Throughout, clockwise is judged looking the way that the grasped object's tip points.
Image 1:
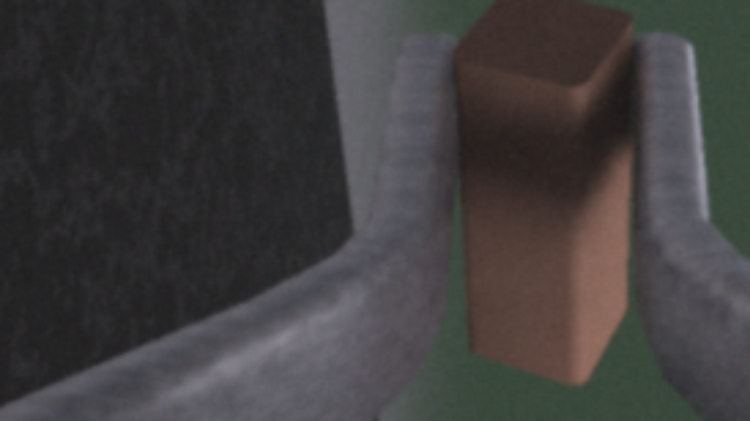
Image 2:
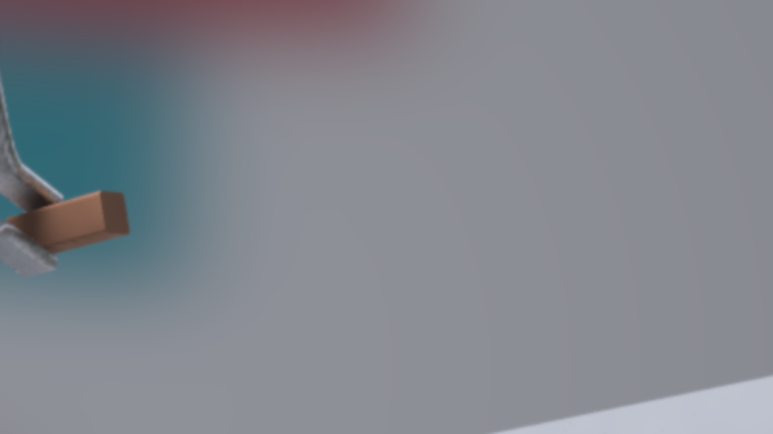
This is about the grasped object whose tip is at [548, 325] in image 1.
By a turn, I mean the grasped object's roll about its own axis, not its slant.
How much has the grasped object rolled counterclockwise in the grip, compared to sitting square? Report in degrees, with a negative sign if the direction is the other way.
-23

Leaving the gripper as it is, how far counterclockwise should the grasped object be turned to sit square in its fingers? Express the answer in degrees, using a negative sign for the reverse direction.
+23
